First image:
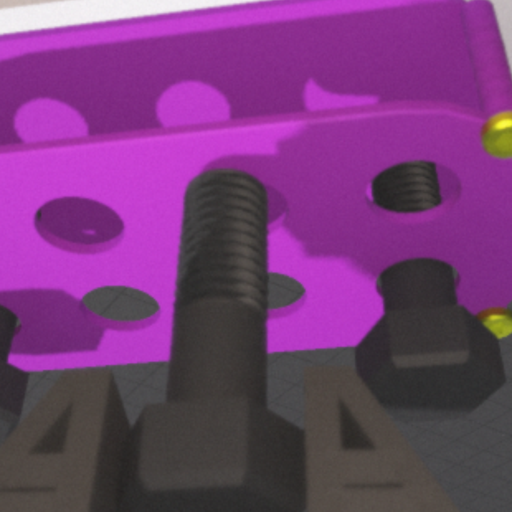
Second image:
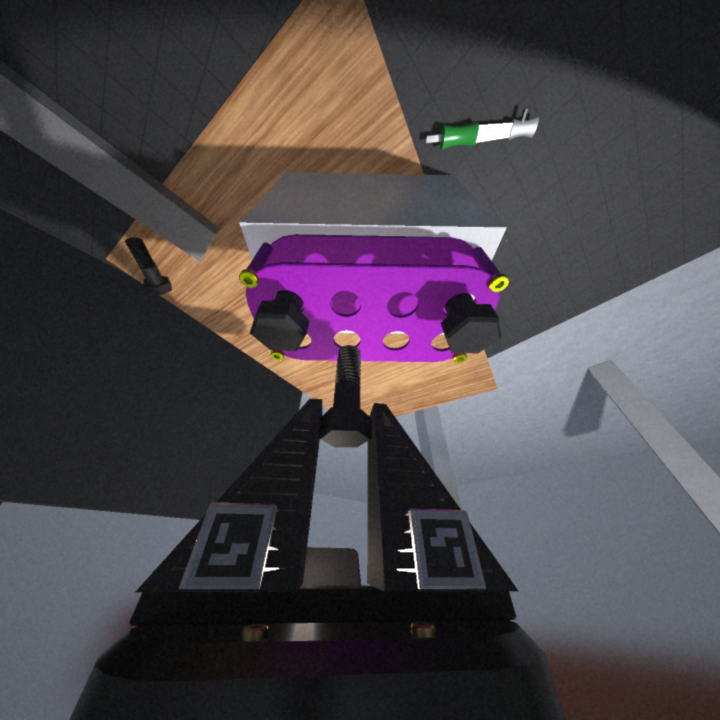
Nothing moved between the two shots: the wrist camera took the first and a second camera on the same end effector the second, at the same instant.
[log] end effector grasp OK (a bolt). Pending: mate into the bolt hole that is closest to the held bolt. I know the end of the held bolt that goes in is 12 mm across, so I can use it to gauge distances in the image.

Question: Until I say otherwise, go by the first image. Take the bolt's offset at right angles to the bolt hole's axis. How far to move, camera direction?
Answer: 5.8 mm away from the camera.
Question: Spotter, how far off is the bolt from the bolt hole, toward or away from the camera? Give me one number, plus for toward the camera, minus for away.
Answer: +5.8 mm
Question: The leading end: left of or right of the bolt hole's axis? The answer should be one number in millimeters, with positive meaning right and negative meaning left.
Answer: -2.4
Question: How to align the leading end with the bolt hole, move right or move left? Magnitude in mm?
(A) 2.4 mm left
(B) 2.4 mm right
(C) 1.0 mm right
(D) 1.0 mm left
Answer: B
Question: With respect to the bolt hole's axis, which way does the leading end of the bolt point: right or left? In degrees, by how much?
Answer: 0 degrees
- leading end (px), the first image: (226, 195)
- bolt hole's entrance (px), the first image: (242, 210)
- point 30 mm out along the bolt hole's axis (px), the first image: (236, 394)
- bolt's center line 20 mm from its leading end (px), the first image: (220, 315)
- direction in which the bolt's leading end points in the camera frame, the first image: [0.01, -0.76, 0.65]
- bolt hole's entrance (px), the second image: (347, 340)
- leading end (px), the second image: (349, 352)
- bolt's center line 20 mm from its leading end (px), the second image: (347, 384)
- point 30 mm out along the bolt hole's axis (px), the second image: (343, 391)
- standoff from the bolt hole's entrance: 2.3 mm
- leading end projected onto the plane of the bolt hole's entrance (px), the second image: (349, 349)
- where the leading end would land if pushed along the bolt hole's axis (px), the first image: (226, 182)
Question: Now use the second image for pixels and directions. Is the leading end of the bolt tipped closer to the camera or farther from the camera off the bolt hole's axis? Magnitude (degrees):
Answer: 0 degrees
